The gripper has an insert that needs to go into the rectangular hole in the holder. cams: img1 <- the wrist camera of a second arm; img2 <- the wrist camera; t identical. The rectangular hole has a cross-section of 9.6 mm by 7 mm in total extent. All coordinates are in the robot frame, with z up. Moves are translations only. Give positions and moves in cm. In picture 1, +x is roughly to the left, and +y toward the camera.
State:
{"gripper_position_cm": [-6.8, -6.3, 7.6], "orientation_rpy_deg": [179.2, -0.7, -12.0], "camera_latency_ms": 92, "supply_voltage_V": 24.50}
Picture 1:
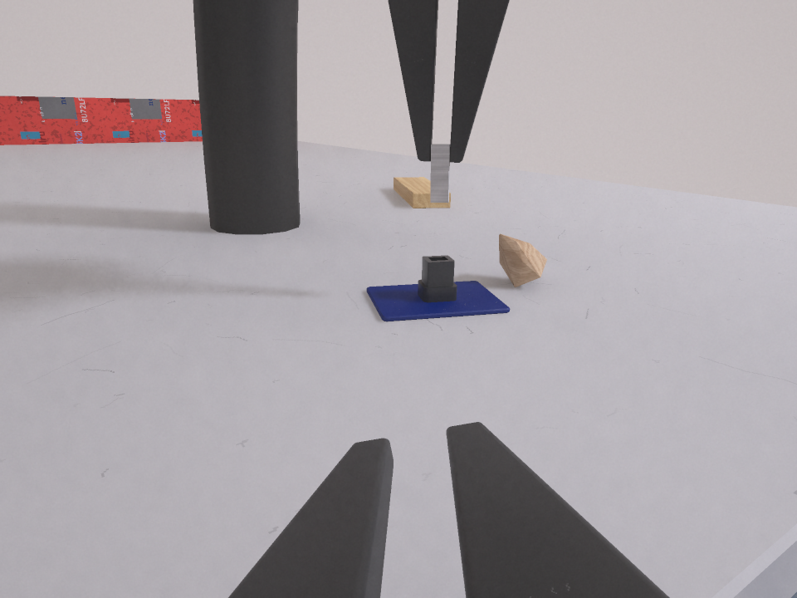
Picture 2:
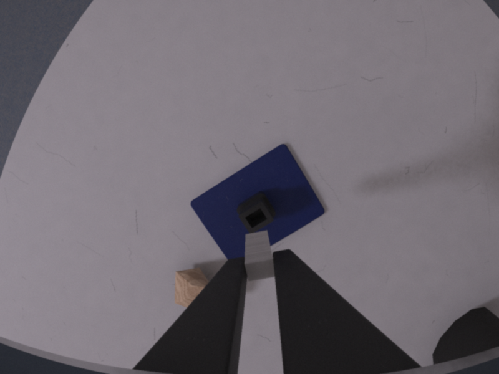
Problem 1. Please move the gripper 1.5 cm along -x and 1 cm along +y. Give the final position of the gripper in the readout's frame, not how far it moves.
[-8.3, -5.3, 7.6]
